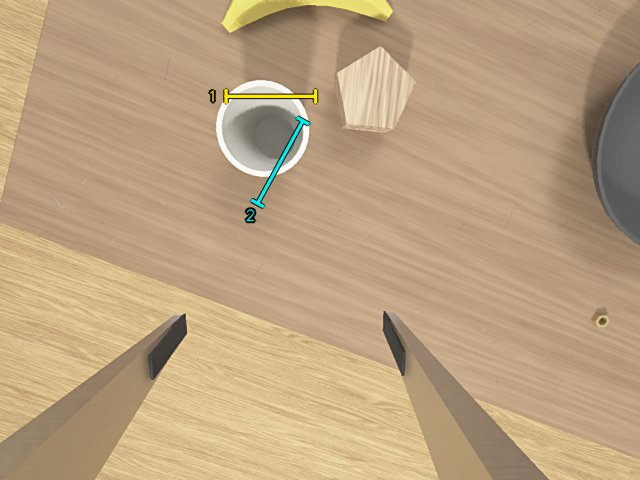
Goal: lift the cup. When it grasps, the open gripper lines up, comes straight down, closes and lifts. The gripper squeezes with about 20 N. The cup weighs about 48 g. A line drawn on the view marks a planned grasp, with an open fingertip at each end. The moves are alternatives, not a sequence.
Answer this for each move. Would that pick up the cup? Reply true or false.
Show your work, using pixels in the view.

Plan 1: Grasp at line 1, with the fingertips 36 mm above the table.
Open fingertips: [226, 96] and [315, 96]
Way in: clear.
The fingers overlap it by 52 mm from their tips.
They only catch its edge, so the first finger pushes it aside.
Answer: false

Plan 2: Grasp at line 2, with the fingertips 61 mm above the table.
Open fingertips: [257, 203] and [302, 120]
Way in: a finger hits the cup at [300, 114].
Answer: false
